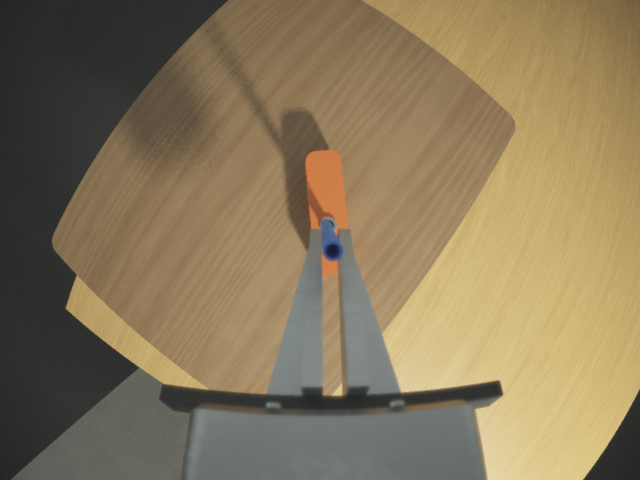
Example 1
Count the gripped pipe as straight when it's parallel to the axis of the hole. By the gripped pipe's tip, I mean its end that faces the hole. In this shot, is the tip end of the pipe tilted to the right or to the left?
It's tilted to the right.

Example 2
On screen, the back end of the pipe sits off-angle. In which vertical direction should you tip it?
Up

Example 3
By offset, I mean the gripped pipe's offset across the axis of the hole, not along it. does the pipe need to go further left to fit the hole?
no
